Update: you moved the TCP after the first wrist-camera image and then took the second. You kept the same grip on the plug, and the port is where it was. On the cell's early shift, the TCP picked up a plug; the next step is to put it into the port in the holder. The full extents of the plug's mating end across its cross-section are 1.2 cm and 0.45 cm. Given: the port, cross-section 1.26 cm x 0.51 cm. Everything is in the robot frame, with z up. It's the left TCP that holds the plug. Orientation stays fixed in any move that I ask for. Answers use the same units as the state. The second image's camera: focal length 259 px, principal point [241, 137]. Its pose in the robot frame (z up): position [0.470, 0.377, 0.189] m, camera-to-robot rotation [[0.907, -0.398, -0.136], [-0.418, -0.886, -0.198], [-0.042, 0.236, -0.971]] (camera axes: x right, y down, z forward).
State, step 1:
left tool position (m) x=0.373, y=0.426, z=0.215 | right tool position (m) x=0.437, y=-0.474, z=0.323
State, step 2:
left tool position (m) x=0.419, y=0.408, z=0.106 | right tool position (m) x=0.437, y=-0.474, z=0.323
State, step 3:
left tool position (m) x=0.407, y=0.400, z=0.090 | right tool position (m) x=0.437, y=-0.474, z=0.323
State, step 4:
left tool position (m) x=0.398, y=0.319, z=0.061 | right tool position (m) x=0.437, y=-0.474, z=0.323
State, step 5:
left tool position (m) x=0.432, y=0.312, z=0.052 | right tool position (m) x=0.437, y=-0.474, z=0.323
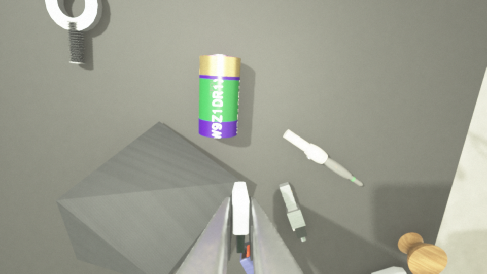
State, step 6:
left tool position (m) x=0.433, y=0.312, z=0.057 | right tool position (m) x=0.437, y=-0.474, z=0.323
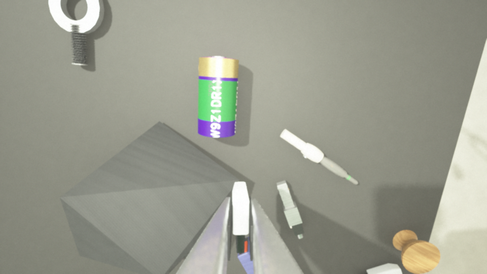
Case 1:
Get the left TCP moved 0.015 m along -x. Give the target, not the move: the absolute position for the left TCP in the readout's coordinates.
x=0.418, y=0.312, z=0.057
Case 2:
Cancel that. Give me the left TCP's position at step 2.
x=0.419, y=0.408, z=0.106
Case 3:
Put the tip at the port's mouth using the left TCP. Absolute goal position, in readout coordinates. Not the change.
x=0.433, y=0.308, z=0.051
